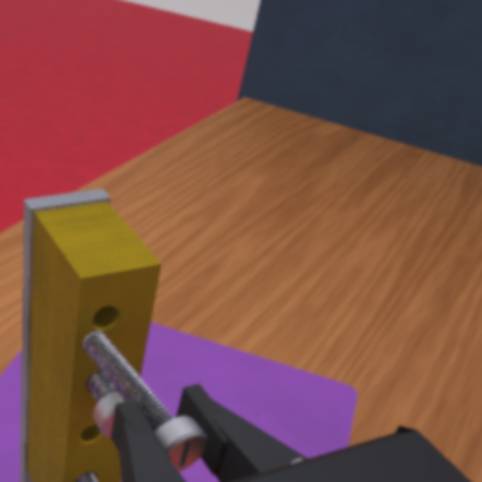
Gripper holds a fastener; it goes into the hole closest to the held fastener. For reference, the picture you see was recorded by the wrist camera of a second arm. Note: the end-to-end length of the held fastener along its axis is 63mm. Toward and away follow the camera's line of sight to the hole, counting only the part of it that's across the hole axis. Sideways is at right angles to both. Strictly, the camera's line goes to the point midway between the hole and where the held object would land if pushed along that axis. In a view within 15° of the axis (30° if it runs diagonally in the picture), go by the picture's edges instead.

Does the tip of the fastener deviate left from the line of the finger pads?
Yes
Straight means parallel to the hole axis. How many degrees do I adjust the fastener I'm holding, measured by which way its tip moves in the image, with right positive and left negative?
4°
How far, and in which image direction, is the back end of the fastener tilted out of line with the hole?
4° to the right
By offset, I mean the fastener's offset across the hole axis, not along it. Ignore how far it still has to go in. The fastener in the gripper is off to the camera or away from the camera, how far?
Away from the camera, 3.8 mm.
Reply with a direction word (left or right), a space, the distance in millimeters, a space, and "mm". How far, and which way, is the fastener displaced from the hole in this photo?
left 8.9 mm
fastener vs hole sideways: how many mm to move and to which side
8.9 mm, right
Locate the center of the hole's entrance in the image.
[106, 318]
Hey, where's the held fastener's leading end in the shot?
[93, 340]
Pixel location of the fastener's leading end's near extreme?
[89, 333]
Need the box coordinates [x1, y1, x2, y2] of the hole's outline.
[94, 307, 118, 328]
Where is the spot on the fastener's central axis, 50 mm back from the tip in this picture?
[163, 427]
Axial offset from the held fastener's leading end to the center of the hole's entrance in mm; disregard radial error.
2.7 mm
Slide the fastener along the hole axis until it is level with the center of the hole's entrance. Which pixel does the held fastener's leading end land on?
[91, 336]
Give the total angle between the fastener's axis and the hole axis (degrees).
5°
